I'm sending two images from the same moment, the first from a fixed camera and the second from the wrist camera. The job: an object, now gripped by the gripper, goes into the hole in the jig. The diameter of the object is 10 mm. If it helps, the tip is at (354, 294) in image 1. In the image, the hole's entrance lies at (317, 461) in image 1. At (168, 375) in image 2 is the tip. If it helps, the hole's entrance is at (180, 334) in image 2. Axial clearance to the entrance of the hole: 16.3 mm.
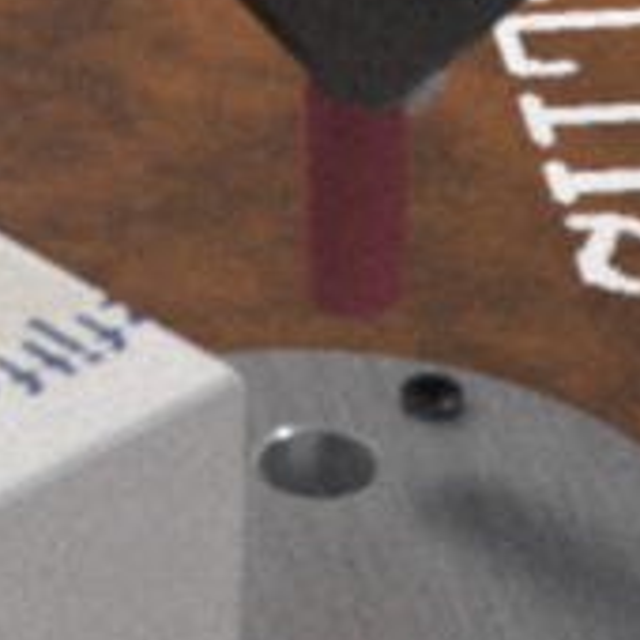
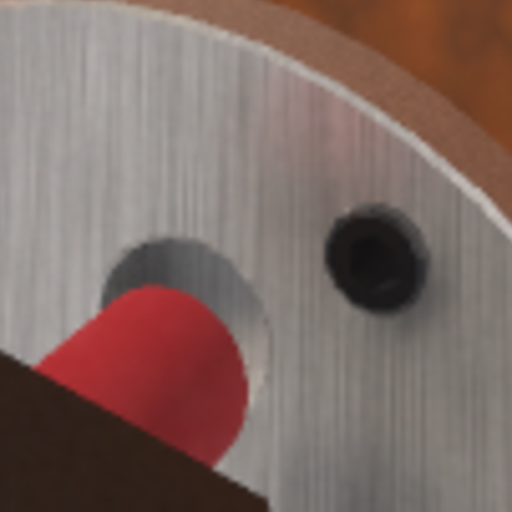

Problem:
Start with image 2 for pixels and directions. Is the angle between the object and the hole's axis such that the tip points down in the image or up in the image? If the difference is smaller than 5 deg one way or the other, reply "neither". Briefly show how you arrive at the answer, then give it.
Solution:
Tip at (168, 375)
10 mm back along its center line: (113, 430)
If it were straight, that would be at (115, 440)
The difference has a component of 10.2 px up in the image
At about 19.43 px/mm, that's 10.2 / 19.43 = 0.5 mm
Its back end leans asin(0.5 / 10) = 3° that way, so its tip points down in the image
Final answer: neither
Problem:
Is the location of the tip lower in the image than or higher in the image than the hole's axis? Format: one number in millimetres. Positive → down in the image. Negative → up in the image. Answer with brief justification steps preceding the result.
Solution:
Tip at (168, 375), hole at (180, 334)
Gap along the axis ≈ 16.3 mm
Pushed straight in, it lands at (240, 288)
Its miss has a component of 56.4 px up in the image
Scale that way ≈ 15.8 px/mm
Offset = 56.4 / 15.8 = 3.6 mm
Final answer: -3.6
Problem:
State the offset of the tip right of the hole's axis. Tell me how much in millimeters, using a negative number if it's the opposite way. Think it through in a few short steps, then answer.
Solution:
Tip at (168, 375), hole at (180, 334)
Gap along the axis ≈ 16.3 mm
Pushed straight in, it lands at (240, 288)
Its miss has a component of 62.2 px right
Scale that way ≈ 14.64 px/mm
Offset = 62.2 / 14.64 = 4.2 mm
Final answer: +4.2
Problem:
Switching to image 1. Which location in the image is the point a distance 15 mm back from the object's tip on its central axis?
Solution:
(354, 157)
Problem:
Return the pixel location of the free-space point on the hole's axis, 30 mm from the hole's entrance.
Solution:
(325, 196)
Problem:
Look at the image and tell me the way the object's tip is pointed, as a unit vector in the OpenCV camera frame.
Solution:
[0.02, 0.89, 0.45]
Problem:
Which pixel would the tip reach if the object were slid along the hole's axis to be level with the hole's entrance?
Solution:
(349, 435)
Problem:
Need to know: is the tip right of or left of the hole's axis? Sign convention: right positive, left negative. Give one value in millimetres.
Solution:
+3.0
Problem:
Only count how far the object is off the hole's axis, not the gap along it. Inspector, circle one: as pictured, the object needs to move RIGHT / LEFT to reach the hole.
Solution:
Left
